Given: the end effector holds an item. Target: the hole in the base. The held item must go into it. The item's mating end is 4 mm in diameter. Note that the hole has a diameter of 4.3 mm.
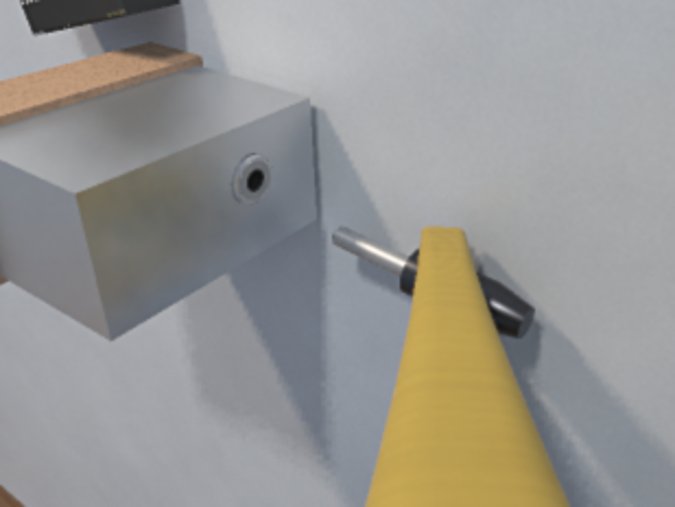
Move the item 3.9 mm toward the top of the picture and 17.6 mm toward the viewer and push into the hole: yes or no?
No. Tilt the item's back end 3 deg toward the top of the picture and 2 deg toward the viewer, pivoting on its leading end. Then make that move, and slide it straight in.
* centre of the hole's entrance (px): (255, 180)
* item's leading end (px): (336, 234)
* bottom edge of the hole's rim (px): (250, 191)
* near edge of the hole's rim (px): (247, 177)
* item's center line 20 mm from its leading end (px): (422, 274)
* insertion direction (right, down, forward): [-0.83, -0.30, 0.47]
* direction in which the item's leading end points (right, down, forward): [-0.83, -0.36, 0.43]
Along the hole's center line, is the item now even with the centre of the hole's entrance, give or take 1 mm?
no
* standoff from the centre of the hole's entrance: 8.2 mm
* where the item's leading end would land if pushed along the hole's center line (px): (304, 222)
